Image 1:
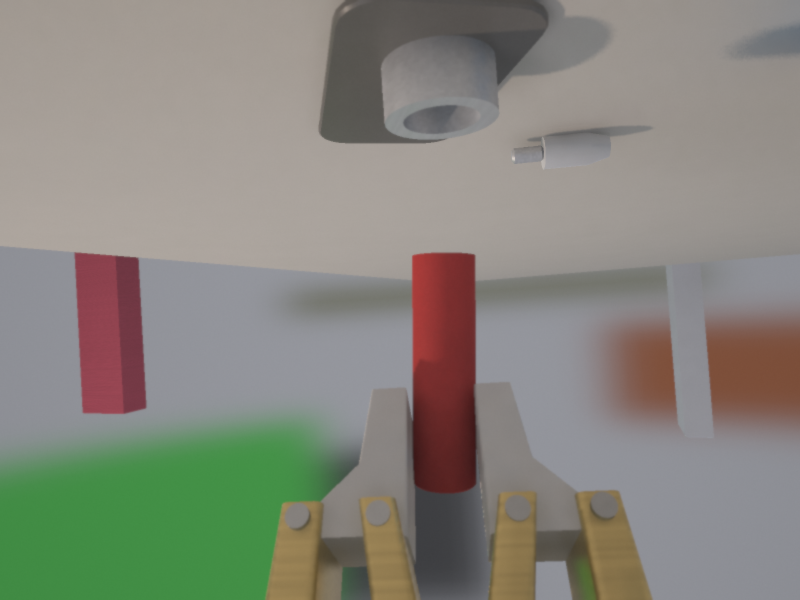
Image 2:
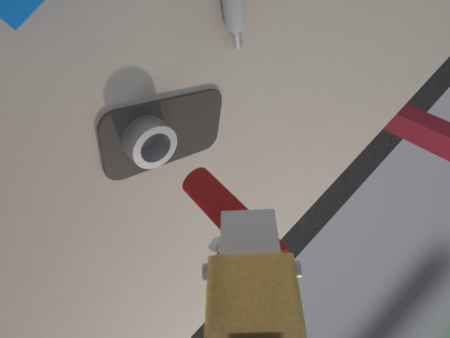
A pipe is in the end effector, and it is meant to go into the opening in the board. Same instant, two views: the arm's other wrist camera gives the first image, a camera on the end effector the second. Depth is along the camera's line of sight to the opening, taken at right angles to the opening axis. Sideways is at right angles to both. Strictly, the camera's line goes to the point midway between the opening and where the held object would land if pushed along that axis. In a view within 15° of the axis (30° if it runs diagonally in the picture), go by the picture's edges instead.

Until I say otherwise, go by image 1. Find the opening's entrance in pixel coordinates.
(441, 120)
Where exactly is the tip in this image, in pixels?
(443, 255)
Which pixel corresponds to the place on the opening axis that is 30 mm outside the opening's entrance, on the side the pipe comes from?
(450, 250)
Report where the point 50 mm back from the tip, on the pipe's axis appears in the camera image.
(444, 471)
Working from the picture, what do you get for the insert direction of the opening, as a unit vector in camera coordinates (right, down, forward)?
[-0.07, -1.00, 0.02]
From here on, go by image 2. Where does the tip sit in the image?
(195, 179)
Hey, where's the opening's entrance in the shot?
(156, 148)
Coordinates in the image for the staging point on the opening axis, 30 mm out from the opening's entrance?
(188, 180)
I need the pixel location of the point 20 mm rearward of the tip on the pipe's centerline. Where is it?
(221, 207)
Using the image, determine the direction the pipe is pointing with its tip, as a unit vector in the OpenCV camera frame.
[-0.64, -0.58, 0.50]
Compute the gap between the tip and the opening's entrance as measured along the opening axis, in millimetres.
30.7 mm
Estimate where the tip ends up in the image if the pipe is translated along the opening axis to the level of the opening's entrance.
(161, 147)
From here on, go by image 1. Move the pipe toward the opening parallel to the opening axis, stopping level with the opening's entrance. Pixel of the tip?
(434, 125)
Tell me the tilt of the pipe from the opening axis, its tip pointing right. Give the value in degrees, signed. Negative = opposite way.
3.6
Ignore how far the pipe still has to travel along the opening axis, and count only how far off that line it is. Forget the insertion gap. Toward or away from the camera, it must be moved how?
Toward the camera
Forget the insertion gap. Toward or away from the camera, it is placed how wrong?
Too far away from the camera
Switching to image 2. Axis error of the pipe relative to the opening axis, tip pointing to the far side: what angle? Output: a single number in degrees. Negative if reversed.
-3.4
